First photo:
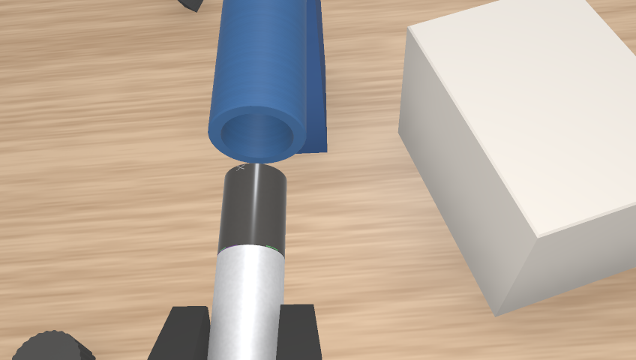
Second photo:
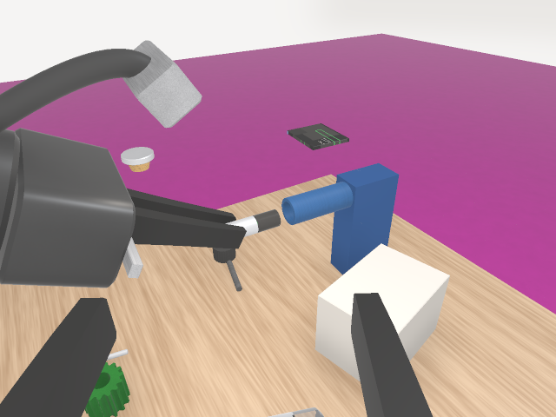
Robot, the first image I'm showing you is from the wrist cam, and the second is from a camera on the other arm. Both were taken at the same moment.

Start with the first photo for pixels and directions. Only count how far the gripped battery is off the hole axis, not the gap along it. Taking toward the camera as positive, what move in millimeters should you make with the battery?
2.5 mm
